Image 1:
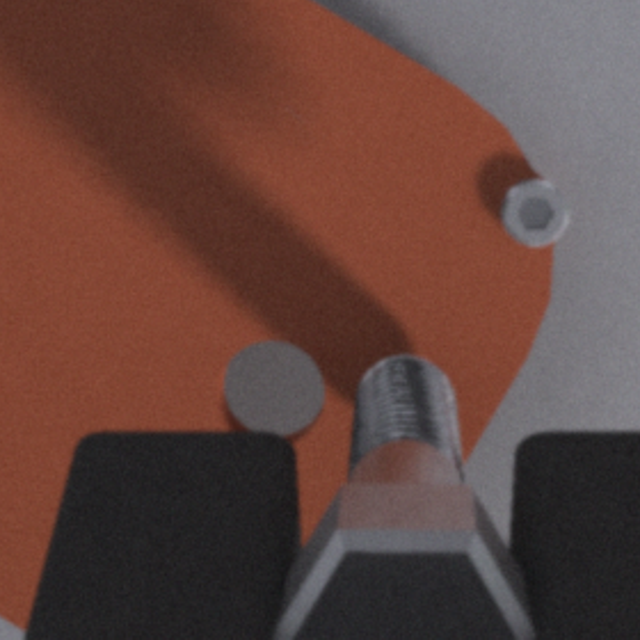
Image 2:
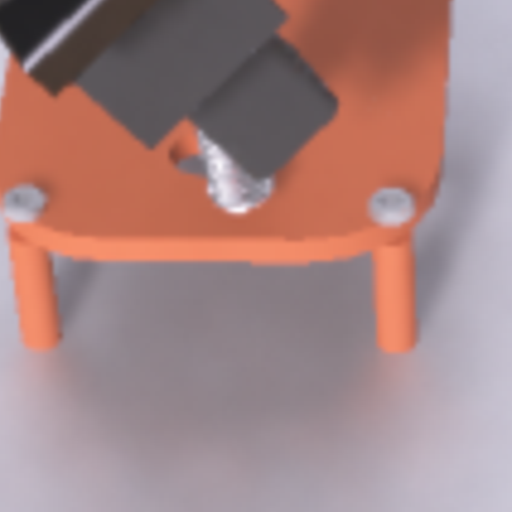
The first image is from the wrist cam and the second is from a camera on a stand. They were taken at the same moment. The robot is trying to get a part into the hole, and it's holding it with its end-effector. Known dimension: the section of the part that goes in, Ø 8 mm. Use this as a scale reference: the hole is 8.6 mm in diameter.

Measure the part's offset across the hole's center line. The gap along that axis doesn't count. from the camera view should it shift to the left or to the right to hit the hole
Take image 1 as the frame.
to the left
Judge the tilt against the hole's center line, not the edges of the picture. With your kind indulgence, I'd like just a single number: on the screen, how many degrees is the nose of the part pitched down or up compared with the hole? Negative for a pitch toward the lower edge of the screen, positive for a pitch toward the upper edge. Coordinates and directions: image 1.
+6°
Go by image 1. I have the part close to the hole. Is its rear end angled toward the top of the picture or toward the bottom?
Bottom
